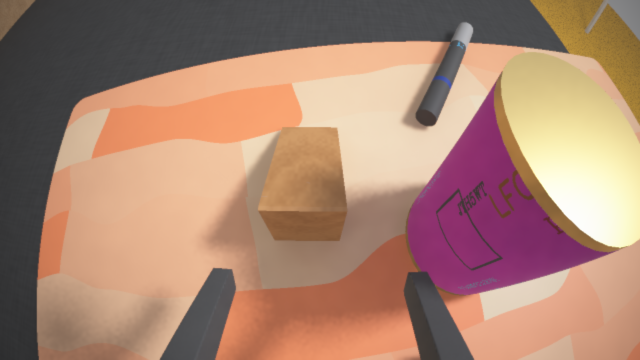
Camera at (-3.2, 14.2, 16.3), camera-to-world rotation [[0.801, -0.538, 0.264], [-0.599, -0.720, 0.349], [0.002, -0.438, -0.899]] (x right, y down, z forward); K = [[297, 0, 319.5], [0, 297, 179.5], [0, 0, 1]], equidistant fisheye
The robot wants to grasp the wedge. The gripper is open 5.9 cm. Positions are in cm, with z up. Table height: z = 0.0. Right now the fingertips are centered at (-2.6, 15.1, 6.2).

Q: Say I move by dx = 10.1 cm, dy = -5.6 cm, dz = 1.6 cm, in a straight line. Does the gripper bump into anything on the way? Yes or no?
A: Yes

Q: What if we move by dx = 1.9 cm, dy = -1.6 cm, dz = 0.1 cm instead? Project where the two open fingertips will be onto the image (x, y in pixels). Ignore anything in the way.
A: (307, 285) and (471, 279)

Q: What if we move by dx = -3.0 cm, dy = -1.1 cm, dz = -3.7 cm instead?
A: (217, 340) and (346, 348)

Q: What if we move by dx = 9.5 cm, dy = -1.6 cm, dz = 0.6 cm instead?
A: (461, 159) and (561, 164)

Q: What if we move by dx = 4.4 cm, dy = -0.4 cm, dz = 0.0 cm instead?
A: (342, 215) and (487, 214)

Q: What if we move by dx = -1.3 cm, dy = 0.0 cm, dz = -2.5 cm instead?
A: (225, 302) and (365, 308)

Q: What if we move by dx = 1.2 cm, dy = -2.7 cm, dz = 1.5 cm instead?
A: (308, 326) and (498, 312)
